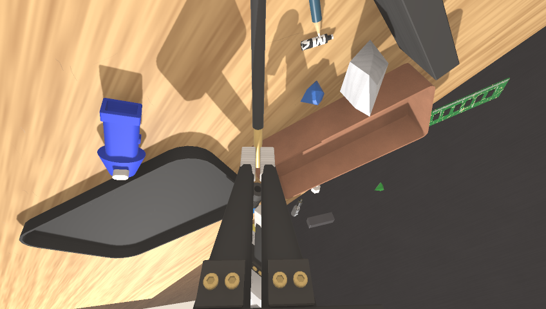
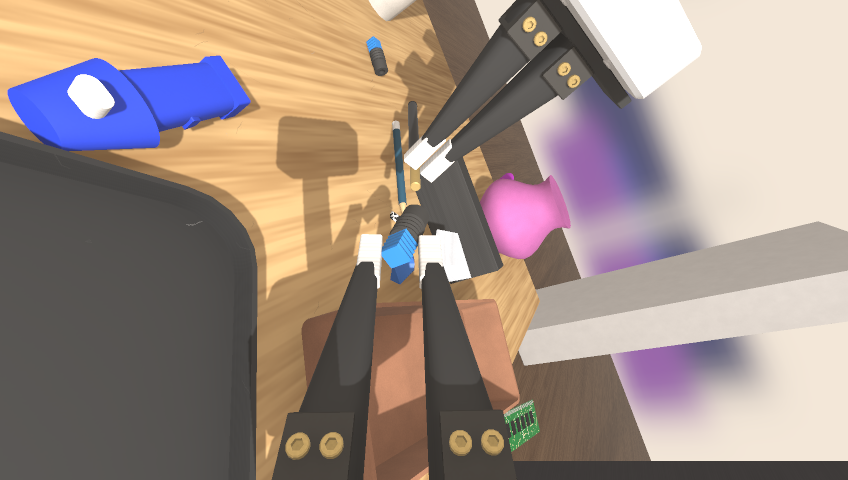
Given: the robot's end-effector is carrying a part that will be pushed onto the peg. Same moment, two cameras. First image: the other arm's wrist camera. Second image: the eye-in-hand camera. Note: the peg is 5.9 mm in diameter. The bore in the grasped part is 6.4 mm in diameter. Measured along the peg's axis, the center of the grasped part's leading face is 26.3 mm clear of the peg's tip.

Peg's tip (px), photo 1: [257, 165]
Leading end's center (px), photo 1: [257, 188]
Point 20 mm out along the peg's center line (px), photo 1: [257, 183]
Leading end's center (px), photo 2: [416, 215]
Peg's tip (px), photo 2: [415, 187]
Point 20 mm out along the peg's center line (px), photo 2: [416, 208]
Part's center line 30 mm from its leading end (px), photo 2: [397, 250]
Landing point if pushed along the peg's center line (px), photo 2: [415, 187]
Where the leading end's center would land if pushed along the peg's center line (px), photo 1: [257, 165]
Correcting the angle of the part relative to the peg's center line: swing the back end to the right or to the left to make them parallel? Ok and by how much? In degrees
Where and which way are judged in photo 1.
Right, 16°
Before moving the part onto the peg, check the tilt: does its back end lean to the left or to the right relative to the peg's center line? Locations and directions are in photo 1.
Left
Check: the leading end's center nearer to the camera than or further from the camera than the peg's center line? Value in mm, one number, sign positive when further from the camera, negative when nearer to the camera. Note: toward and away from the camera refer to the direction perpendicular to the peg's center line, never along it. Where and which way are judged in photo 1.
0
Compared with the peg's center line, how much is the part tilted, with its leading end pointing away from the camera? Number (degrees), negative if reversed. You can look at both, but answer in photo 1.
-8
